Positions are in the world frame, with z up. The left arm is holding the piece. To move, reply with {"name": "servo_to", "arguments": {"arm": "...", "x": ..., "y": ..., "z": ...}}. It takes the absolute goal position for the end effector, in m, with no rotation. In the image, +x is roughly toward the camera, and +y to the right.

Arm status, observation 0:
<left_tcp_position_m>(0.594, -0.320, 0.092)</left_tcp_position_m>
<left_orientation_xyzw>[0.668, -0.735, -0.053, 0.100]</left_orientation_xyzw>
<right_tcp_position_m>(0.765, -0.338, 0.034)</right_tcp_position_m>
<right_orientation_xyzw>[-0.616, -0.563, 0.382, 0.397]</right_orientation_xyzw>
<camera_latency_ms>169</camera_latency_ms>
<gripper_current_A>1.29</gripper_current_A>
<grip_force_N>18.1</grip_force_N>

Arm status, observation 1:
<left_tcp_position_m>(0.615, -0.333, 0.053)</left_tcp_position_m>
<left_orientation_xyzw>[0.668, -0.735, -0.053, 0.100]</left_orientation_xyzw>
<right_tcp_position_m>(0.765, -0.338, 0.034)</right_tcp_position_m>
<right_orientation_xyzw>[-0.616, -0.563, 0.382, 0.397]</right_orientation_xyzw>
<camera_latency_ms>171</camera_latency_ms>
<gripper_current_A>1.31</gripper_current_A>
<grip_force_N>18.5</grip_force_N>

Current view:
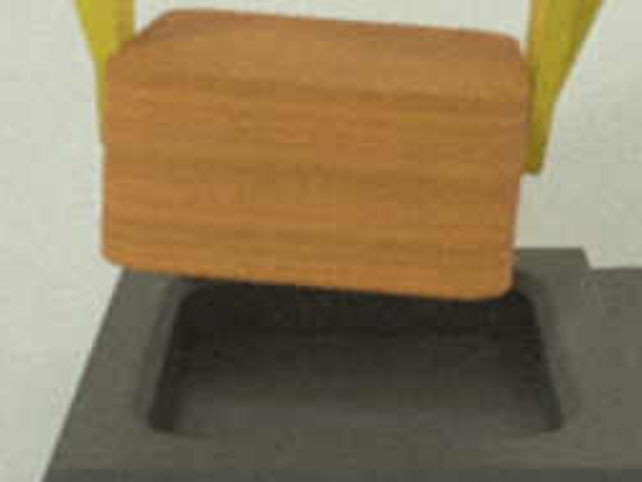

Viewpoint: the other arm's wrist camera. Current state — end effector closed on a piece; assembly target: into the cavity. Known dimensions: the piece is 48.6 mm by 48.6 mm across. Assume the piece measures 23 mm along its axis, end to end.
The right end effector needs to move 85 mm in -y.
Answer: {"name": "servo_to", "arguments": {"arm": "right", "x": 0.765, "y": -0.423, "z": 0.034}}
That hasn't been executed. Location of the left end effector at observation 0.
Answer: (0.594, -0.320, 0.092)
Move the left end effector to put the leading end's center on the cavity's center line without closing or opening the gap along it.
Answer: {"name": "servo_to", "arguments": {"arm": "left", "x": 0.620, "y": -0.329, "z": 0.053}}
